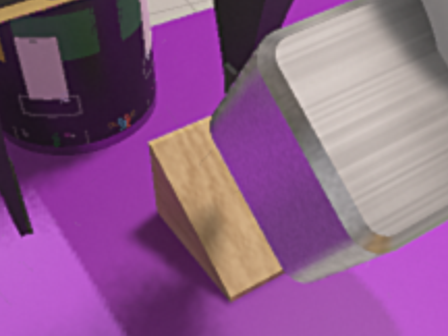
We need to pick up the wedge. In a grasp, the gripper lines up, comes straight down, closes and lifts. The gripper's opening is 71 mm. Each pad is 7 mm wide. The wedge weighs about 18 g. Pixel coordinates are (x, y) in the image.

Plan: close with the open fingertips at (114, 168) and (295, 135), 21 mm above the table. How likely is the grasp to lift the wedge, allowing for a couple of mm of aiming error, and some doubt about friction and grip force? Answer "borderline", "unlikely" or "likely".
borderline
